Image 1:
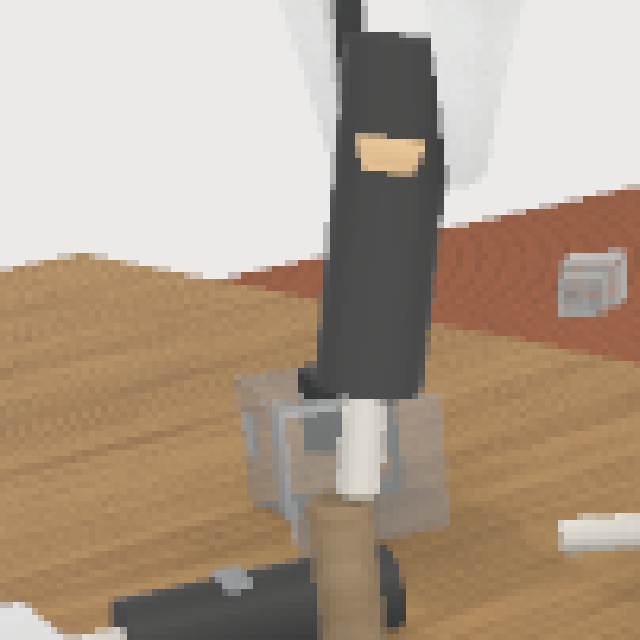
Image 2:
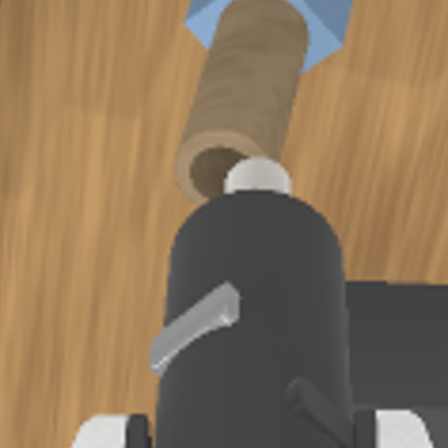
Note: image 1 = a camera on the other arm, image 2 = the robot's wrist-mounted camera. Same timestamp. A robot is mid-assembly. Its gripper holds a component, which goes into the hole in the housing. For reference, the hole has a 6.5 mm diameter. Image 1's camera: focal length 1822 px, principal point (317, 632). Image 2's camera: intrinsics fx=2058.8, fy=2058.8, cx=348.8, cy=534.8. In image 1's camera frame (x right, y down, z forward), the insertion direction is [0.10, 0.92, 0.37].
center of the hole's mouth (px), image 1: (339, 497)
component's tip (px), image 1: (356, 491)
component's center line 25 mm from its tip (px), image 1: (374, 320)
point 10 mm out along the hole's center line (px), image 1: (333, 430)
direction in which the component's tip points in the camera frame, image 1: [-0.09, 0.92, 0.38]
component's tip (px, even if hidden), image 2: (258, 184)
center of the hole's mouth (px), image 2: (223, 176)
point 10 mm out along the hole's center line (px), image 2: (206, 238)
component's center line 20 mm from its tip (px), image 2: (256, 292)
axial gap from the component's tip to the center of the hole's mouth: 1.3 mm
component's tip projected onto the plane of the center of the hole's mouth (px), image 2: (260, 176)
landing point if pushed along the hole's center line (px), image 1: (357, 500)
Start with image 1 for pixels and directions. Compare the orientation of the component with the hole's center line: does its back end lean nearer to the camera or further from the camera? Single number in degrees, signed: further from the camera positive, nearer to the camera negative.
-1
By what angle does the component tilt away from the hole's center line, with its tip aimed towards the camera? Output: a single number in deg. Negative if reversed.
-1
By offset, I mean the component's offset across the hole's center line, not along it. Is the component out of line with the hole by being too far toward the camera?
Yes
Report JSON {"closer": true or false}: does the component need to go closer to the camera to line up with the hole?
{"closer": false}
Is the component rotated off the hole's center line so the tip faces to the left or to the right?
left
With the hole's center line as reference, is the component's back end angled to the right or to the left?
right
